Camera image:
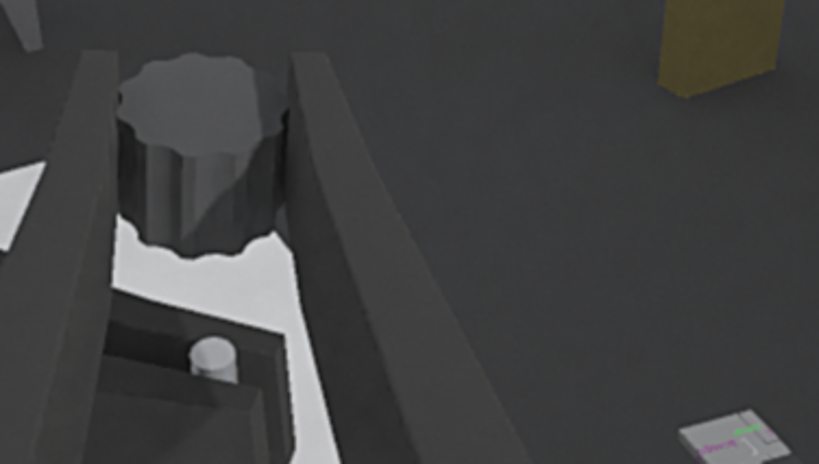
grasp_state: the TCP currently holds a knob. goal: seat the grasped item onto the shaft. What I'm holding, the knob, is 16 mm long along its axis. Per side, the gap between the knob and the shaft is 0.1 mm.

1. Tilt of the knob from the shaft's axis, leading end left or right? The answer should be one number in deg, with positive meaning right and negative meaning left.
-5

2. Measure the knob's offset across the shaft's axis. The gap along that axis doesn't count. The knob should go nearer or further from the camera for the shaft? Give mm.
Nearer, 2 mm.

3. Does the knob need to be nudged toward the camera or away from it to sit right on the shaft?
Toward it

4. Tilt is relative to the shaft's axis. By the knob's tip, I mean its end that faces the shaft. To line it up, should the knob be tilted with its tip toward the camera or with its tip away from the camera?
Tilt it 8° with its tip toward the camera.

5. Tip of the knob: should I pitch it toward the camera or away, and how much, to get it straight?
Toward, 8°

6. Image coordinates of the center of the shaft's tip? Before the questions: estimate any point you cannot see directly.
(212, 353)

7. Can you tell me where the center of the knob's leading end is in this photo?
(199, 199)

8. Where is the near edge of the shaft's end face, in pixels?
(214, 369)

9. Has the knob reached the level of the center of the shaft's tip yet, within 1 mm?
no

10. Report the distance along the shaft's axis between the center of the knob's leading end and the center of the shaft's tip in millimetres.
23 mm

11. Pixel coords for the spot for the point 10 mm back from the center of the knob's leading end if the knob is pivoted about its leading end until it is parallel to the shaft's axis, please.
(194, 132)

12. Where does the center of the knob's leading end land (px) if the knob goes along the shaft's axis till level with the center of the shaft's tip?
(211, 341)

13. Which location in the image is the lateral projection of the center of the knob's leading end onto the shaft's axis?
(200, 210)
